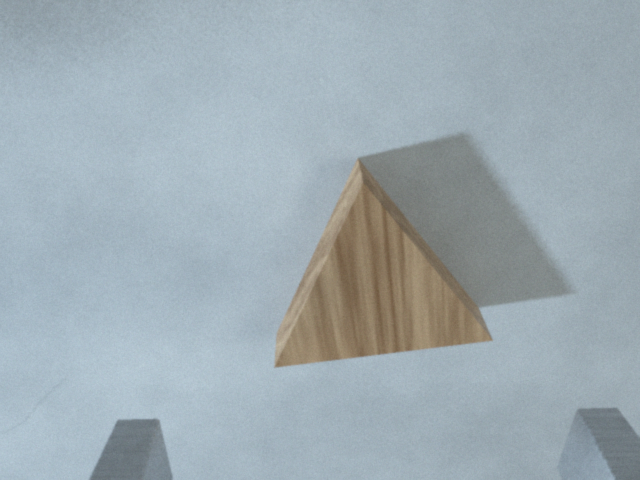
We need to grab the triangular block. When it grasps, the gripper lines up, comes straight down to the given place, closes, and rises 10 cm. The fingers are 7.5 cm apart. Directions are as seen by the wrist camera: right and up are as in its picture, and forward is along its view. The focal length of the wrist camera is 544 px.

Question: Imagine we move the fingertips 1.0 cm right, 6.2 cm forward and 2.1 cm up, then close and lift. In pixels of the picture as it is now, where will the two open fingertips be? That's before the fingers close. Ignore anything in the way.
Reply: (259, 298) and (507, 293)

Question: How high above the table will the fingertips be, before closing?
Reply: 1.0 cm

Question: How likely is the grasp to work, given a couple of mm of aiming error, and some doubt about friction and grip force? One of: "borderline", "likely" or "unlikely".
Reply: borderline
